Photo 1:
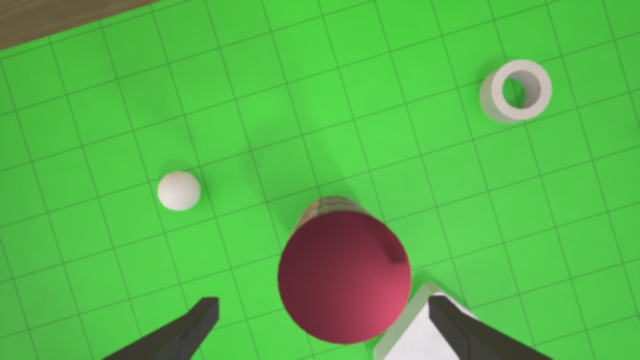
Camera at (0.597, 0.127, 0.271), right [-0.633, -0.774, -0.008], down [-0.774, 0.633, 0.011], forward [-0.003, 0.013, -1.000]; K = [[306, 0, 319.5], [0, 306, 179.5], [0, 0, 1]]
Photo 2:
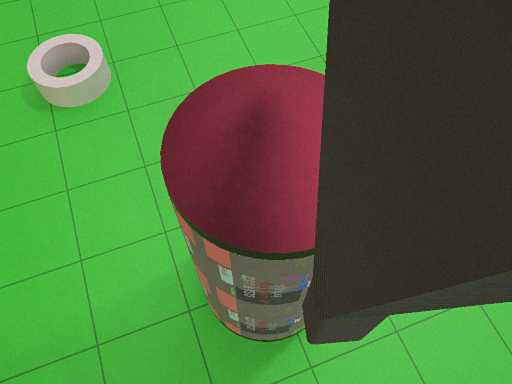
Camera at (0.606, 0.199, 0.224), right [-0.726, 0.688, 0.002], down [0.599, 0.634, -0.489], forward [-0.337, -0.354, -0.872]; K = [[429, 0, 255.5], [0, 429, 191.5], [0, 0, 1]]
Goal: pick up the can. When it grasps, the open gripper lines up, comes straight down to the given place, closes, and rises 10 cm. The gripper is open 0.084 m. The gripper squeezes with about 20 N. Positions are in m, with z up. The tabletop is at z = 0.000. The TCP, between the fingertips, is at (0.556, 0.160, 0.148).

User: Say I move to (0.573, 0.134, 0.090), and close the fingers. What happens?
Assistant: It slips out of the fingers as they lift.
